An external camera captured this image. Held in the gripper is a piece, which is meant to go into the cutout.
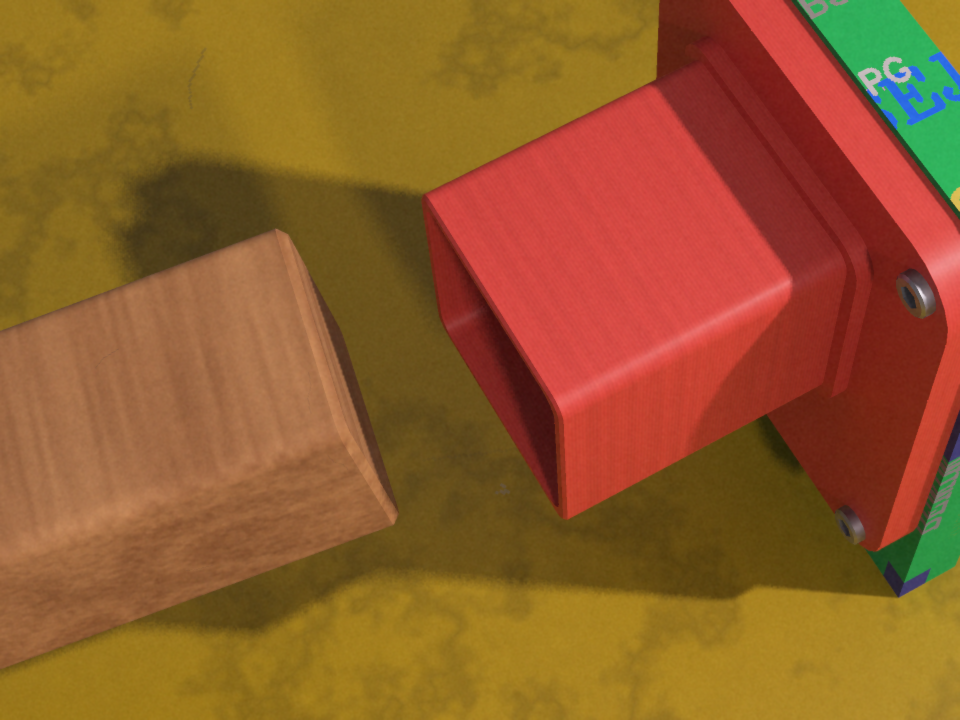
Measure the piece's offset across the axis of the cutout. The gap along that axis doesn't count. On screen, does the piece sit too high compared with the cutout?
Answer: Yes
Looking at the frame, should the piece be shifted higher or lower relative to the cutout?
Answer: Lower
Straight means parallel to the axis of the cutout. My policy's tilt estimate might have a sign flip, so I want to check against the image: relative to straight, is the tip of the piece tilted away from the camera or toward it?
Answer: The tip is tilted toward the camera.
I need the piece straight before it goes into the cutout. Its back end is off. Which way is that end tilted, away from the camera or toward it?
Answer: Away from the camera.
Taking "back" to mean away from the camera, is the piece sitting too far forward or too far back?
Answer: too far back
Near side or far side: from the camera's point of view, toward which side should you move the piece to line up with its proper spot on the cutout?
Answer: Near side
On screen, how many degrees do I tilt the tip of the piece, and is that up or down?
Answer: 7°, up
